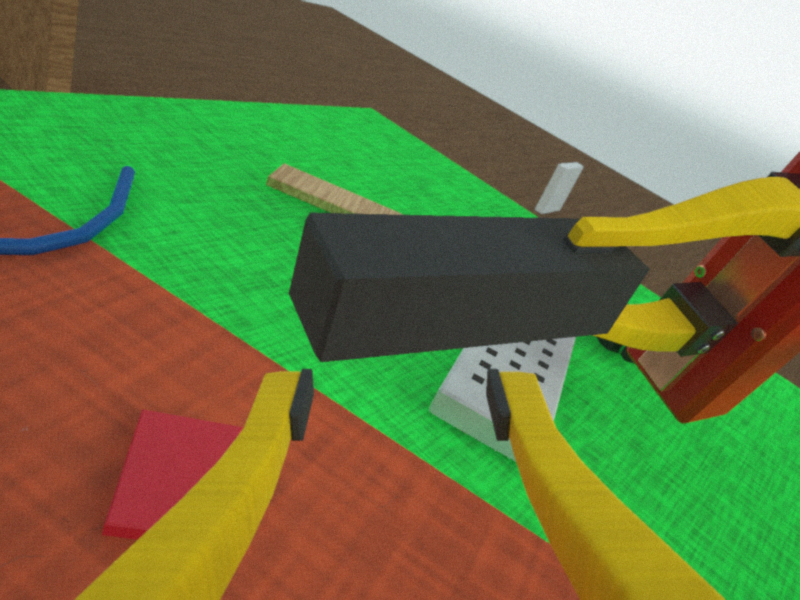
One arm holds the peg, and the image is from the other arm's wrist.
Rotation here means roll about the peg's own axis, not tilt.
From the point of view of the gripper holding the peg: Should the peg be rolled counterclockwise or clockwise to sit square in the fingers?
counterclockwise
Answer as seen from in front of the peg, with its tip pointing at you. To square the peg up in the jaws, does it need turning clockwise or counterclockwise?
clockwise
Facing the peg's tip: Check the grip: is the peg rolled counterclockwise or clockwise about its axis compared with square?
counterclockwise
